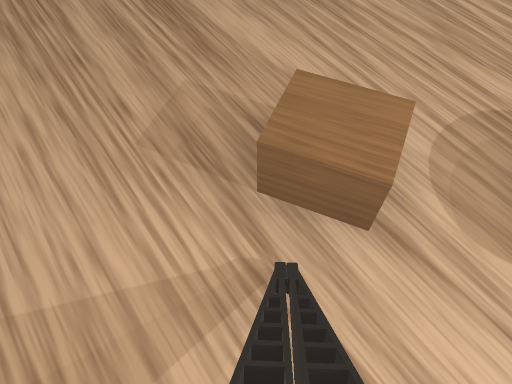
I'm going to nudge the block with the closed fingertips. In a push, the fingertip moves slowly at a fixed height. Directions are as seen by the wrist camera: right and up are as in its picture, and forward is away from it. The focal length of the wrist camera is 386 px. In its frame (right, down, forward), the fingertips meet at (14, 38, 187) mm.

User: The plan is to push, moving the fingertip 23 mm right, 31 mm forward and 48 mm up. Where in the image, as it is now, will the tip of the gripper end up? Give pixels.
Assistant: (321, 173)

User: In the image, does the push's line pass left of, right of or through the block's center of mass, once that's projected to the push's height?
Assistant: Through it

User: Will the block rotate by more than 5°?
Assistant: No.

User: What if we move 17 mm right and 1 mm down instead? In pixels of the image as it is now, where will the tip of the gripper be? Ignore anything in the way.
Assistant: (319, 272)
